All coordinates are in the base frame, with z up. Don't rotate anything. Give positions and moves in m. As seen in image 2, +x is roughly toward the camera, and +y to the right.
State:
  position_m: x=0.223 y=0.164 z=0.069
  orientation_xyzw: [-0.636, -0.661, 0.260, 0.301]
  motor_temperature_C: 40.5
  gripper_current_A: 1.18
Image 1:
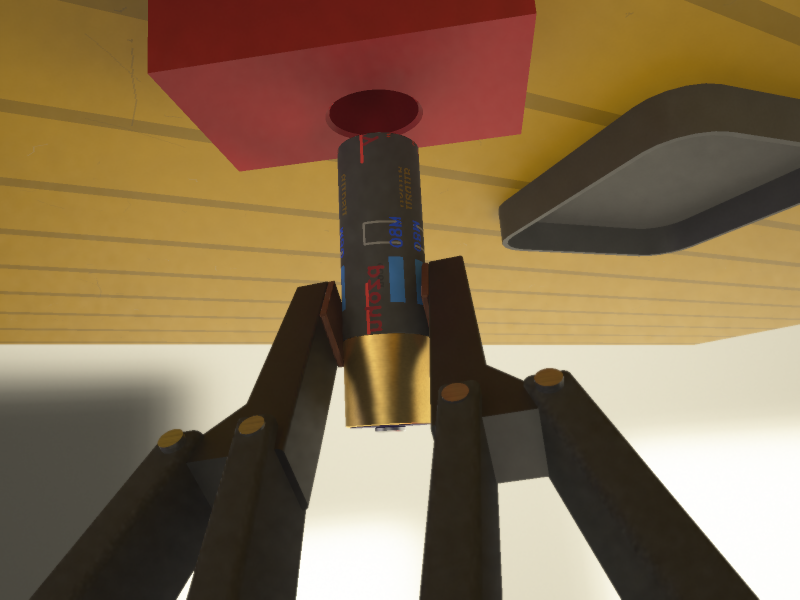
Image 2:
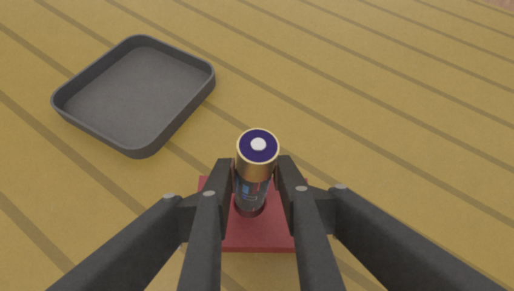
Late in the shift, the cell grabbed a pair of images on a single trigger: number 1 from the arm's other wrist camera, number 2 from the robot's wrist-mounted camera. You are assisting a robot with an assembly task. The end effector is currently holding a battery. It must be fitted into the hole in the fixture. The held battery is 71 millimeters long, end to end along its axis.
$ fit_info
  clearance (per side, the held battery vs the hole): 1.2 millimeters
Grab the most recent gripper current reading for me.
1.18 A
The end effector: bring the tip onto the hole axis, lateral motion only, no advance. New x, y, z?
x=0.223 y=0.164 z=0.069
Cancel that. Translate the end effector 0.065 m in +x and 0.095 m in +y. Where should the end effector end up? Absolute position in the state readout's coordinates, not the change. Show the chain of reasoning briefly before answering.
Now at x=0.223 y=0.164 z=0.069
Move by x=0.065 y=0.095 z=0.000
x: 0.223 + 0.065 = 0.288
y: 0.164 + 0.095 = 0.259
z: 0.069 + 0.000 = 0.069
Answer: x=0.288 y=0.259 z=0.069
